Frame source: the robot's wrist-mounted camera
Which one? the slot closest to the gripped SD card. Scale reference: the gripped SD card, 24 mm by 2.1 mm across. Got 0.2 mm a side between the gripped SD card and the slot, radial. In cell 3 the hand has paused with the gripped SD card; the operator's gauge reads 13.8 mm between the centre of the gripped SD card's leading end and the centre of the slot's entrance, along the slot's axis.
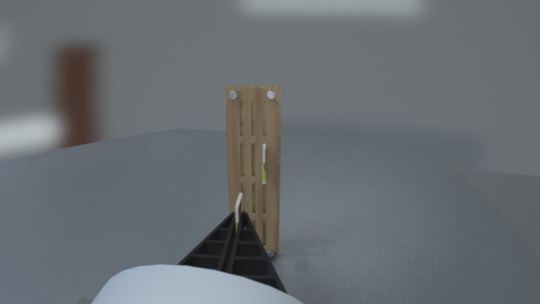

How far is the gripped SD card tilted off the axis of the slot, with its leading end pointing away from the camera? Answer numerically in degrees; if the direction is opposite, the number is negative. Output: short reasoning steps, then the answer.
If it were straight, the gripped SD card would be seen about 25° from end-on
It's seen about 20° from end-on
Its rear end leans 25 - 20 = 5° closer to the camera, so its leading end points farther from the camera
So: 5
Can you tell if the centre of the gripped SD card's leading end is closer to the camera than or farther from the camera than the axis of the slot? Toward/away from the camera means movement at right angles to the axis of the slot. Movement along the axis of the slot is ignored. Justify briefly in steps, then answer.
Leading end at [241, 208], slot at [243, 198]
Gap along the axis ≈ 13.8 mm
Pushed straight in, it lands at [243, 201]
Its miss has a component of 2.8 px farther from the camera
Scale that way ≈ 1.21 px/mm
Offset = 2.8 / 1.21 = 2.3 mm
So: Farther
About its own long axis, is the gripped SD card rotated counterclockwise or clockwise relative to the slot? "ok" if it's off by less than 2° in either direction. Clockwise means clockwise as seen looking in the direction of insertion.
ok
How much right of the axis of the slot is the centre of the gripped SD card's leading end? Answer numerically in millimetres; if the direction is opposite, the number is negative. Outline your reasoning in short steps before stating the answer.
Leading end at [241, 208], slot at [243, 198]
Gap along the axis ≈ 13.8 mm
Pushed straight in, it lands at [243, 201]
Its miss has a component of 1.0 px right
Scale that way ≈ 1.31 px/mm
Offset = 1.0 / 1.31 = 0.8 mm
So: 0.8
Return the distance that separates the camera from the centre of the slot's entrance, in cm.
19.4 cm
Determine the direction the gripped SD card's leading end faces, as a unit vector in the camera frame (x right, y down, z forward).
[-0.02, -0.11, 0.99]
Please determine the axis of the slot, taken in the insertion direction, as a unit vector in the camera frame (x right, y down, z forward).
[0.00, -0.19, 0.98]
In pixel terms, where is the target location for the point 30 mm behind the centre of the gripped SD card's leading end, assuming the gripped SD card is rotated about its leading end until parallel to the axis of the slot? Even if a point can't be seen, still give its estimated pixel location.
[236, 228]
